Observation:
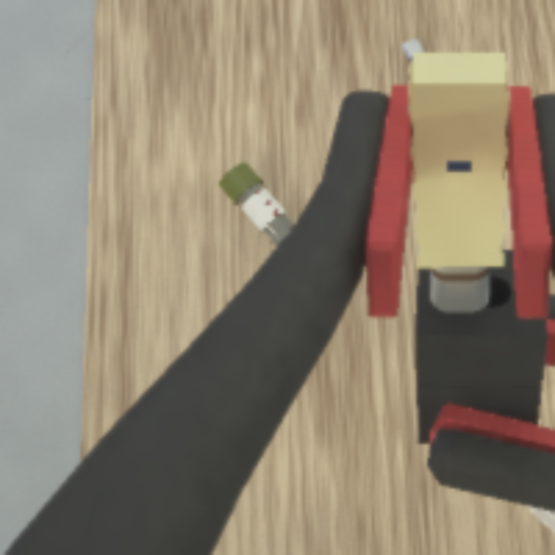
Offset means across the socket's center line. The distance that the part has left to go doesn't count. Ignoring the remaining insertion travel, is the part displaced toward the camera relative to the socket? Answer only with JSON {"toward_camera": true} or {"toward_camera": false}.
{"toward_camera": true}

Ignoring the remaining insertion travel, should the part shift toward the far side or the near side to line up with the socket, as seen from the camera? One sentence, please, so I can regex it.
It should shift toward the far side.

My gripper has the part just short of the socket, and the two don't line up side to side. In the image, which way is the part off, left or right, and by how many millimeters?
Left, 2.4 mm

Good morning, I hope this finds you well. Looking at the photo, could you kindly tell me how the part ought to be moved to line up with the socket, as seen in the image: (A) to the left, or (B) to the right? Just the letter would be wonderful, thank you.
B

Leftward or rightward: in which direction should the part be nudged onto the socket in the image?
Rightward
